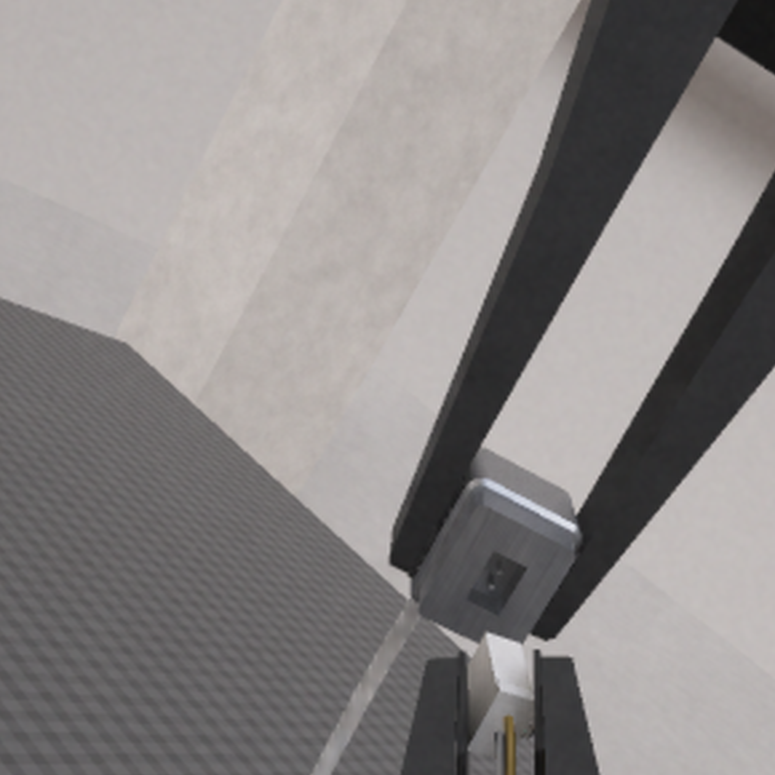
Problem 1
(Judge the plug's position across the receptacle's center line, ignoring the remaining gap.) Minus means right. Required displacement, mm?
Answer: -1.6 mm
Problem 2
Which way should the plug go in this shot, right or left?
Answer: It should go right.
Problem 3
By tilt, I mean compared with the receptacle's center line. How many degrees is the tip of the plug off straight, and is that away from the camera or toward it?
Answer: 9°, toward the camera
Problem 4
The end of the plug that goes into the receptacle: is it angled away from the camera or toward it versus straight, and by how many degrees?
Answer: Toward the camera, 9°
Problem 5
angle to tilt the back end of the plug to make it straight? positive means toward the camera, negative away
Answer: +9°
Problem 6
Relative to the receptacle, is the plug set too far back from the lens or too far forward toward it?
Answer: Too far back from the lens, 2.5 mm.
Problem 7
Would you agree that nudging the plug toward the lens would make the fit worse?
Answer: No
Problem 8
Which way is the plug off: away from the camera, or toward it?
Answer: away
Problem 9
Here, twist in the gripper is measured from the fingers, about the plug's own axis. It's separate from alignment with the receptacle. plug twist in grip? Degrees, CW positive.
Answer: +27°
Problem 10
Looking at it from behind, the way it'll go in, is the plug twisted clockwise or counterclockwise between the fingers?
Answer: clockwise
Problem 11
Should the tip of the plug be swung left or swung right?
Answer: It should be swung right.
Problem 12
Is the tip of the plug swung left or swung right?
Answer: It's swung left.
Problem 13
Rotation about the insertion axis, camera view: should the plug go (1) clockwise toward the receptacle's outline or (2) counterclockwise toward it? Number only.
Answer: 1
